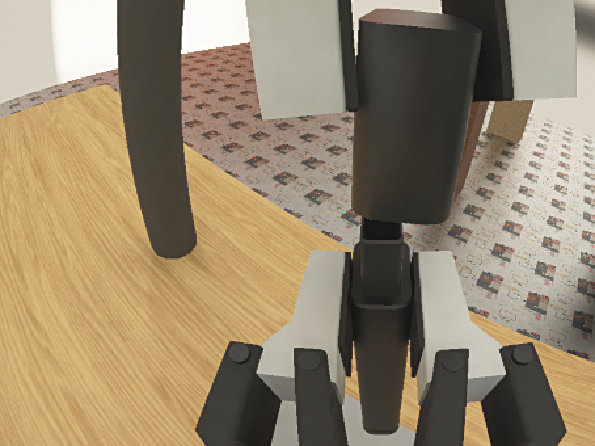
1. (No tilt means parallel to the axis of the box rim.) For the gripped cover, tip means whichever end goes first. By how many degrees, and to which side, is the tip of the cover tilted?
3.7° to the left

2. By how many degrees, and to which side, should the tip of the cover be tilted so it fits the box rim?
3.7° to the right

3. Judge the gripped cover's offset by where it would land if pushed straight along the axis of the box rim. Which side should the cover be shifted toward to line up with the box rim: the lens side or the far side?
the far side

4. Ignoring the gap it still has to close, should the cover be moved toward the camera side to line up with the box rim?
No

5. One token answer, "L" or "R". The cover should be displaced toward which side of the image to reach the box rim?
L

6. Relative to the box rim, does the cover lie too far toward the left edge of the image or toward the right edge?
It lies too far toward the right edge.

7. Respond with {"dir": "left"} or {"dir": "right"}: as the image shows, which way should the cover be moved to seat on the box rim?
{"dir": "left"}

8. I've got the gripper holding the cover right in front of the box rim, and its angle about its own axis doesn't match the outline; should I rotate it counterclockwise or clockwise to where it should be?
Rotate it 5.0° counterclockwise.

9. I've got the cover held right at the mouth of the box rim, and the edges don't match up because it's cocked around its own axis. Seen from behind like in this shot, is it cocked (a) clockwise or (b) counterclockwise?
a

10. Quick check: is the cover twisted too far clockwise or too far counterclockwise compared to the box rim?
clockwise

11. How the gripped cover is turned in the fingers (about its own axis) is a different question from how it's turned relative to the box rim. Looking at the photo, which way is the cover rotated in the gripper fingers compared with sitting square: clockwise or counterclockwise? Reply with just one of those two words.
clockwise

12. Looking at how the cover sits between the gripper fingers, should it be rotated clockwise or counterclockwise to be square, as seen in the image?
Counterclockwise

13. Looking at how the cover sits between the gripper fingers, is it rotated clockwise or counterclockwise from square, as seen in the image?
Clockwise
